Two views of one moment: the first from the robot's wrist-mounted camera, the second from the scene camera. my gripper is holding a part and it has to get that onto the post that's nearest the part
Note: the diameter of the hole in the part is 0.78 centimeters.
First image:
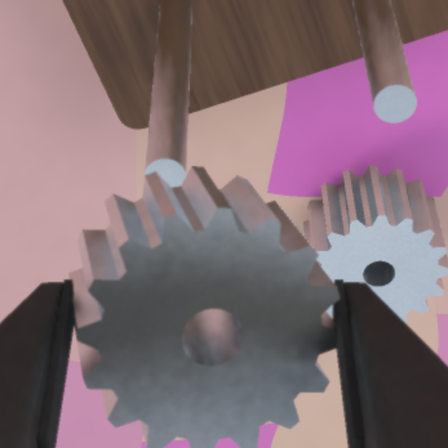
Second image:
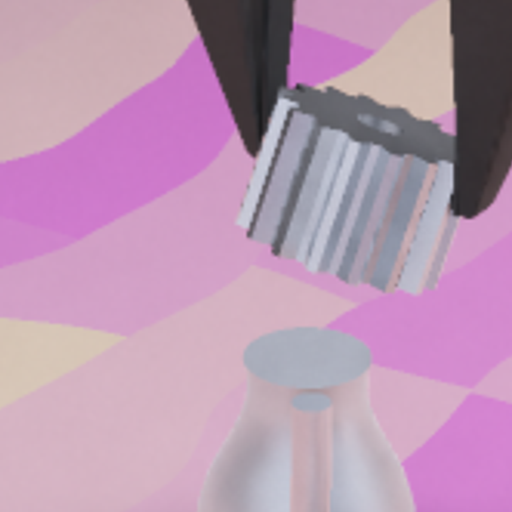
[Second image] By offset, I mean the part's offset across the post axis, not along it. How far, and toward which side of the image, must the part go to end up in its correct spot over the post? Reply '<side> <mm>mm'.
left 4mm

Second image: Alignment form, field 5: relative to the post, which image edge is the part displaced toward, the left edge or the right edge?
Right edge

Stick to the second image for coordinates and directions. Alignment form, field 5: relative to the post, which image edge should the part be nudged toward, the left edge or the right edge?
Left edge

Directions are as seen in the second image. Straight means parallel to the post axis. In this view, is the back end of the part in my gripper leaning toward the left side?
No

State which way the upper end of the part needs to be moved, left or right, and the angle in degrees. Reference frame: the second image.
Left, 18 degrees

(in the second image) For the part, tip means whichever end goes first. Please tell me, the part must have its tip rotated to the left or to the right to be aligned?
To the right.

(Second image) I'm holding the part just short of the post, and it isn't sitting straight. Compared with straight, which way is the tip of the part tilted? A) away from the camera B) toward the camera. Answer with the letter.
B

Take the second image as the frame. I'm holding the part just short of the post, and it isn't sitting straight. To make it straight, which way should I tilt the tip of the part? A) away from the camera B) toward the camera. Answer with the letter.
A

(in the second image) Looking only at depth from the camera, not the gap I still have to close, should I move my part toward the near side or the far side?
Toward the far side.

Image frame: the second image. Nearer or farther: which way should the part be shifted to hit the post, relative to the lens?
Farther

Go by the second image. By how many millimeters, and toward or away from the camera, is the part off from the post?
2 mm toward the camera.
